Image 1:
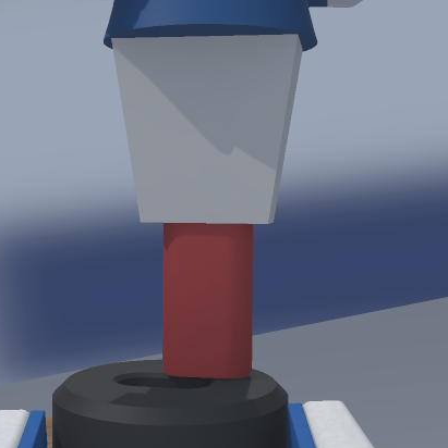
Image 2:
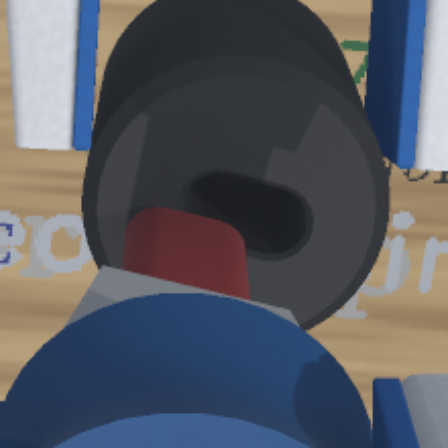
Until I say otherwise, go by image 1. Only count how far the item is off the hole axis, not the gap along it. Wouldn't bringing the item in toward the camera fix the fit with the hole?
Yes
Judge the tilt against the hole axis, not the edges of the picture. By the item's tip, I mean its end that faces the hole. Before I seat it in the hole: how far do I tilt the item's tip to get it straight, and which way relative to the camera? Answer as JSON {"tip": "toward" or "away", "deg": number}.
{"tip": "away", "deg": 2}
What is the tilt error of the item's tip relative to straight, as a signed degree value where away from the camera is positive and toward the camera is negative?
-2°
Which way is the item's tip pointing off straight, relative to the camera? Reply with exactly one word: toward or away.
toward
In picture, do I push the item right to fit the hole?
No
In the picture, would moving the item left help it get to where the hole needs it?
Yes
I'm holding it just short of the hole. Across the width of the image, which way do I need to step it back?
To the left.
